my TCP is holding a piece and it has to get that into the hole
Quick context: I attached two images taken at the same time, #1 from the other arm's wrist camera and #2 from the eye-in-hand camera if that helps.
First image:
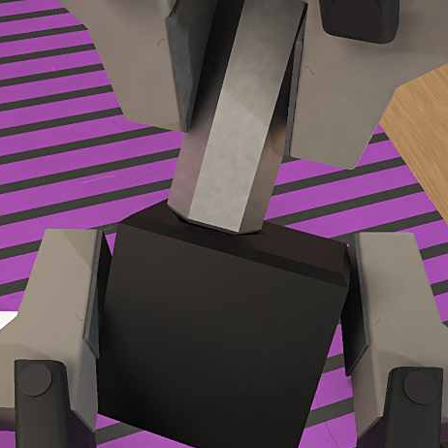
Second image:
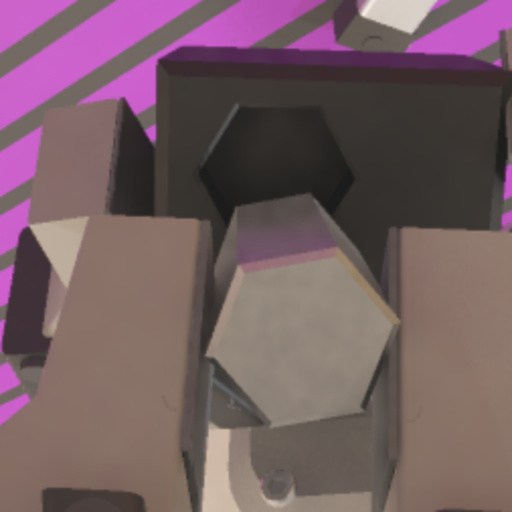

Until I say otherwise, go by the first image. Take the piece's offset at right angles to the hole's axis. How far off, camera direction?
8 mm too close to the camera.
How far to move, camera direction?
8 mm away from the camera.
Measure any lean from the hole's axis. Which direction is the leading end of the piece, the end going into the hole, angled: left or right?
left
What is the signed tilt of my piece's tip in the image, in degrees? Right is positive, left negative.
-2.5°
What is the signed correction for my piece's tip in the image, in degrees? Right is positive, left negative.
2.5°
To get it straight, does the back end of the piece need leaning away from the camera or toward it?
Toward the camera
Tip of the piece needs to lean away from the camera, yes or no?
Yes
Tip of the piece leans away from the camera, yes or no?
No
